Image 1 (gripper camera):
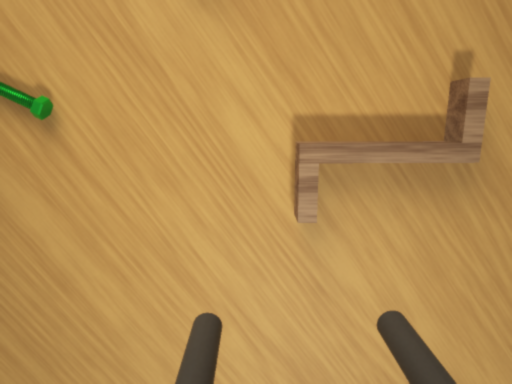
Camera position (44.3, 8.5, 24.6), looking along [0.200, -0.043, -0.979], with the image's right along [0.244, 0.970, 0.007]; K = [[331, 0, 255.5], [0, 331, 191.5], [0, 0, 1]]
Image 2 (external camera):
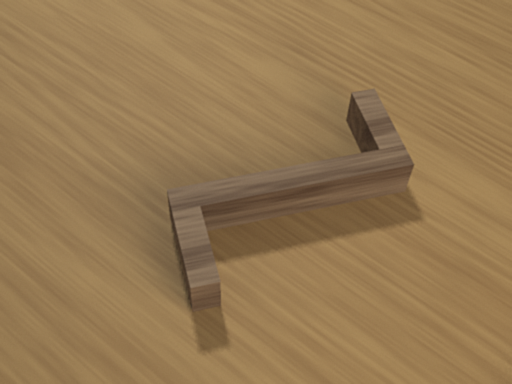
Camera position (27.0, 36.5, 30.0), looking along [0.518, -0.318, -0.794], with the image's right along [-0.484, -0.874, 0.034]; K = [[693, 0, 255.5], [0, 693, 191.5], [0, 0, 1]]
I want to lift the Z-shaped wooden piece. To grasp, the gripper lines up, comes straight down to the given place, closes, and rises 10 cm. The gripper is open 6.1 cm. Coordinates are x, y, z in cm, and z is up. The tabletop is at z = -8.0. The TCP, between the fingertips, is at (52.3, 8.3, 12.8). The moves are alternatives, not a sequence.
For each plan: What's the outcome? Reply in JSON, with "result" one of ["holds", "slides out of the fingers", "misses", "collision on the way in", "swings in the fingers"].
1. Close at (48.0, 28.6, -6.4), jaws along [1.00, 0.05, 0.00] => {"result": "slides out of the fingers"}
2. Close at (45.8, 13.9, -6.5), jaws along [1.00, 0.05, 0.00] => {"result": "collision on the way in"}
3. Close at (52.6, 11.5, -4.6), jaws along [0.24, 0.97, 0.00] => {"result": "misses"}
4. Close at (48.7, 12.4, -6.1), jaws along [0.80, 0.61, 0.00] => {"result": "slides out of the fingers"}
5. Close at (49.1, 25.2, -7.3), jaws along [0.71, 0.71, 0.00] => {"result": "collision on the way in"}
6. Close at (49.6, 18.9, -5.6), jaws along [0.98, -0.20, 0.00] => {"result": "holds"}
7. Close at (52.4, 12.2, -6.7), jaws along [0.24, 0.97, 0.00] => {"result": "holds"}
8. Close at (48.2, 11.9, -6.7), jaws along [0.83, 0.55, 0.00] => {"result": "swings in the fingers"}
